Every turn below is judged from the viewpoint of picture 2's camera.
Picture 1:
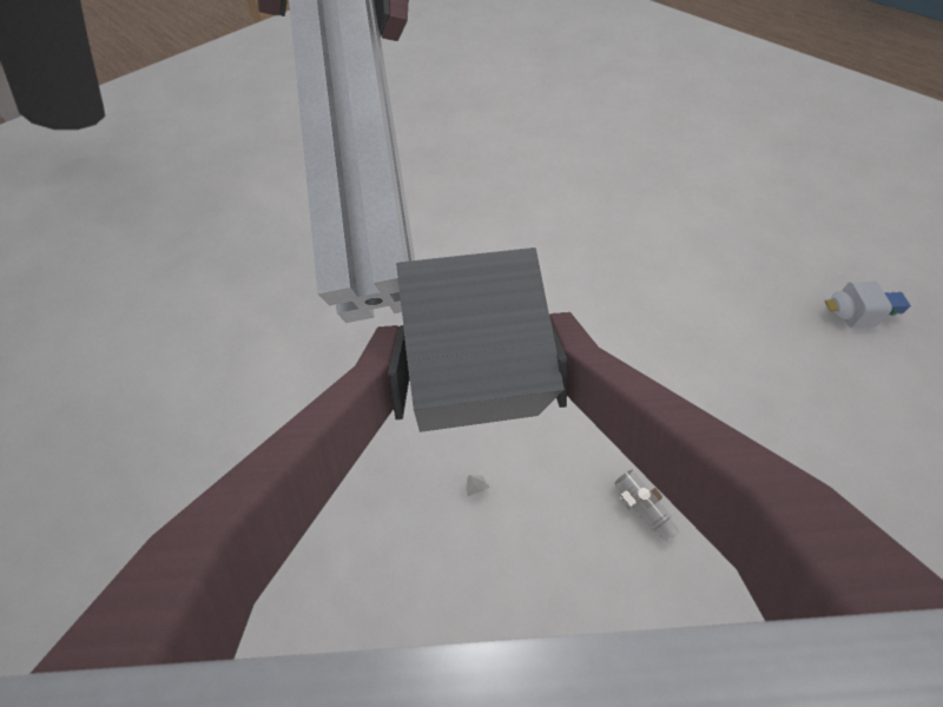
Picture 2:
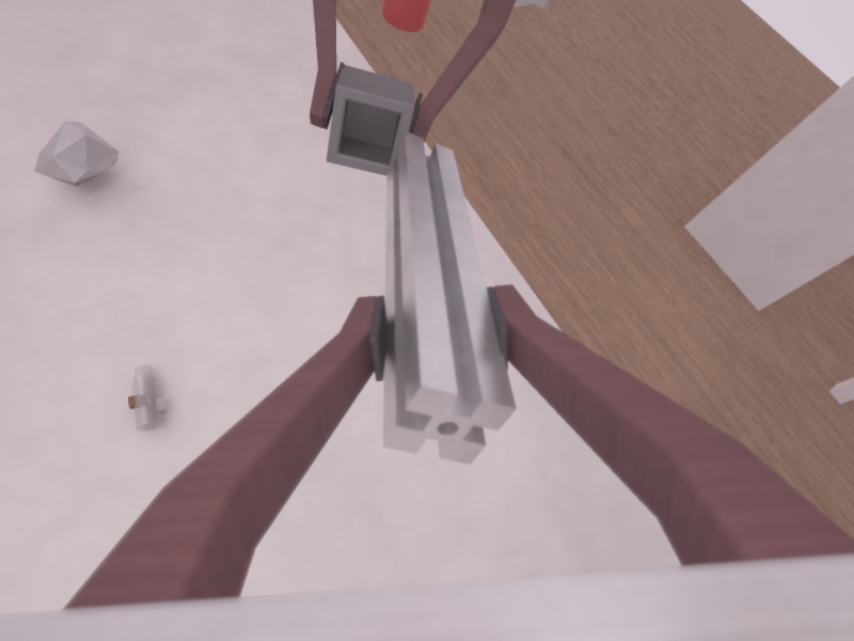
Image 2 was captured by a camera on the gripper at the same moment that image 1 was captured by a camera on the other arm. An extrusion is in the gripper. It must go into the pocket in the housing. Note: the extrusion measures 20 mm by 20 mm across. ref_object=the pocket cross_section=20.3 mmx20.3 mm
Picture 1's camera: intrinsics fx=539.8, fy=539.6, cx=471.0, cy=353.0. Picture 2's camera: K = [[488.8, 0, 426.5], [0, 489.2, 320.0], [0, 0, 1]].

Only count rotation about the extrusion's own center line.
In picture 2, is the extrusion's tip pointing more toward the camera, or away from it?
away
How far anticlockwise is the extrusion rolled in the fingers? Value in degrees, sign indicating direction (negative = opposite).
-28
